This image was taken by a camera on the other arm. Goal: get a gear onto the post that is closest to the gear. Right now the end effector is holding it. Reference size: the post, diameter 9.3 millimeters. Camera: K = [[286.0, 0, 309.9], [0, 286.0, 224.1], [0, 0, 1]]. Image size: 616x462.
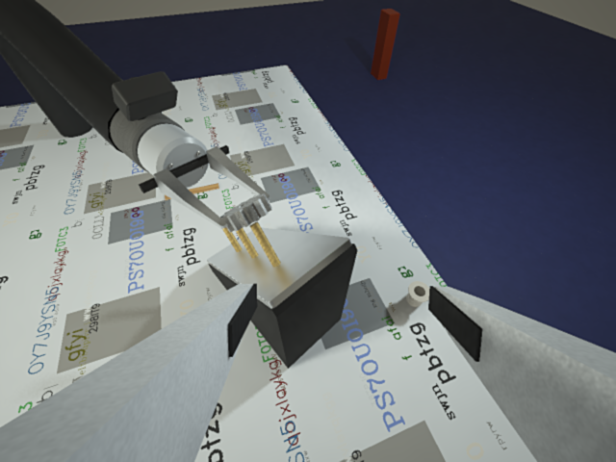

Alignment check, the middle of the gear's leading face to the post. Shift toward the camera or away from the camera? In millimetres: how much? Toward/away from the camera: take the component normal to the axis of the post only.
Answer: Hard to tell from this view: probably between 14.0 mm toward and 7.0 mm away. I'd look again from closer, or from another side.
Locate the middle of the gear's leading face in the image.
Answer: (250, 219)
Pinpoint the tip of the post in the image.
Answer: (253, 224)
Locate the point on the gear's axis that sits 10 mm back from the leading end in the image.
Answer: (245, 210)
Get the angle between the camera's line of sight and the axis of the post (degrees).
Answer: 78°
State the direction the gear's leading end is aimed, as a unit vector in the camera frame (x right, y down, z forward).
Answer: [0.44, 0.85, 0.29]
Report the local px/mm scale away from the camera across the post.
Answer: 0.2
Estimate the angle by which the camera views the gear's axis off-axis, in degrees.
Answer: 80°
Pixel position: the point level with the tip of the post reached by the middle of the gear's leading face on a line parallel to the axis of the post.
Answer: (253, 224)
